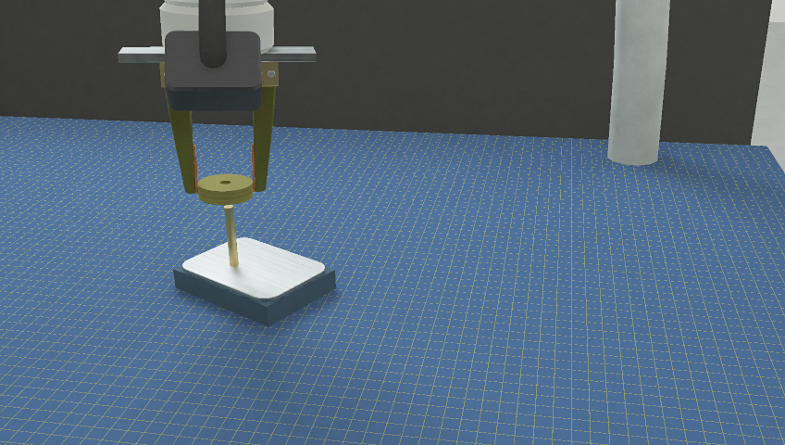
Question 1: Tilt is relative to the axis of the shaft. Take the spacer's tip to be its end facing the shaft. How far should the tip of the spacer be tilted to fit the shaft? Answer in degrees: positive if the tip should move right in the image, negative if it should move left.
+2.8°

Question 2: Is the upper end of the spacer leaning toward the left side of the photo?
No

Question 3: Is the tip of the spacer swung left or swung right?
It's swung left.

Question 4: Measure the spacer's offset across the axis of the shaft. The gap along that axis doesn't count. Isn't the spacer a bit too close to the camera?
Yes

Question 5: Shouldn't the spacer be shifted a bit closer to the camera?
No

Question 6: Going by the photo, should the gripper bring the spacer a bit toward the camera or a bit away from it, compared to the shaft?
A bit away from the camera, 8 mm.
